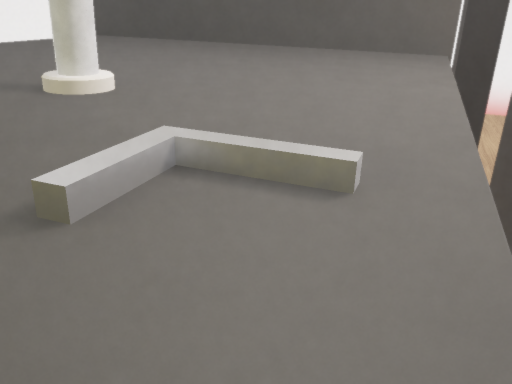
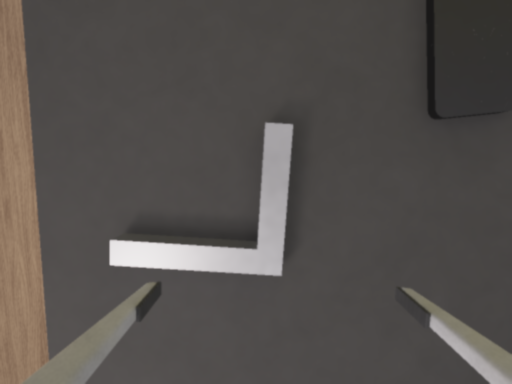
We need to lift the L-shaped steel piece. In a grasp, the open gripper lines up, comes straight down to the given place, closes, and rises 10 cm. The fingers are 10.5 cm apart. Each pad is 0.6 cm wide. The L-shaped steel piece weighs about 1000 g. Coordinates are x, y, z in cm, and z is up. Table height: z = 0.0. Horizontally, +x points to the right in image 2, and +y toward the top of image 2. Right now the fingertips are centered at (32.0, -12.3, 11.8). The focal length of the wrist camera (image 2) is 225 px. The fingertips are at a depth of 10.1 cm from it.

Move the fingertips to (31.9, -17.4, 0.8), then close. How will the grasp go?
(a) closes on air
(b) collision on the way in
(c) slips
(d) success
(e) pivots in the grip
a

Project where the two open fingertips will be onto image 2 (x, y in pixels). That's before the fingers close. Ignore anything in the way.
(211, 276) and (320, 278)

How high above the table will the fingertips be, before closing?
0.8 cm
